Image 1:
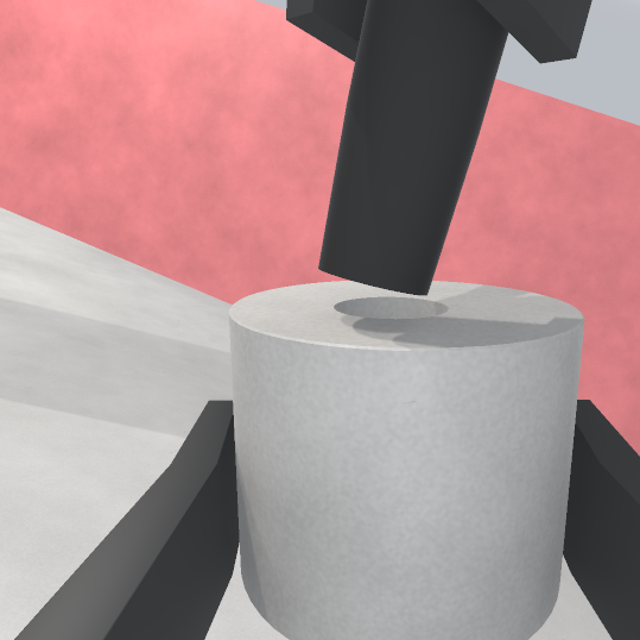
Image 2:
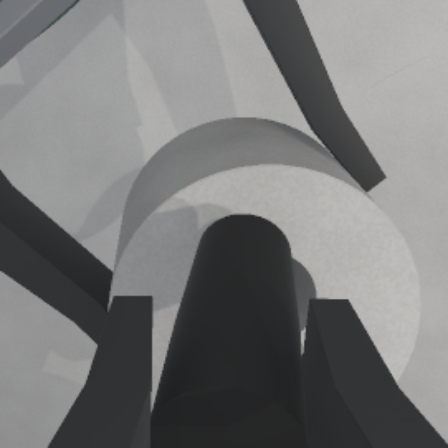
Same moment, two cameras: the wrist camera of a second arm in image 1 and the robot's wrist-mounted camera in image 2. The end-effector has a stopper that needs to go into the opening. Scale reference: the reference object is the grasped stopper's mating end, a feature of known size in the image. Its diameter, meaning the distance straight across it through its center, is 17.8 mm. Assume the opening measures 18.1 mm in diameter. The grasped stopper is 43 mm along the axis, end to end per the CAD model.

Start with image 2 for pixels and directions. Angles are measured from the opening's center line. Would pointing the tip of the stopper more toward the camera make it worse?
Yes

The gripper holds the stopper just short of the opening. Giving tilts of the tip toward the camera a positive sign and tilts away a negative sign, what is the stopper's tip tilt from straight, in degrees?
+8°

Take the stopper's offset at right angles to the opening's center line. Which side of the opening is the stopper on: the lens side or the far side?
the lens side

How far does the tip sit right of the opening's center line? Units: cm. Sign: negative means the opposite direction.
-0.1

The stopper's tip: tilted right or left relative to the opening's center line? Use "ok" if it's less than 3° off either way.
Right

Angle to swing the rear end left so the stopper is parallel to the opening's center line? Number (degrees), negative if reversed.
-11
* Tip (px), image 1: (372, 281)
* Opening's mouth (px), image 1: (390, 306)
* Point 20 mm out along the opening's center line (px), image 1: (393, 176)
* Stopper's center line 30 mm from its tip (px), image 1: (428, 55)
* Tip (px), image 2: (244, 254)
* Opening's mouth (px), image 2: (264, 299)
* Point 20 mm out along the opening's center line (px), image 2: (281, 353)
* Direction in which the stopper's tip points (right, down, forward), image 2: [0.14, -0.43, 0.89]
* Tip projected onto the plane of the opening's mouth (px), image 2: (240, 243)
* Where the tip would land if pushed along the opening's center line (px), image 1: (372, 321)
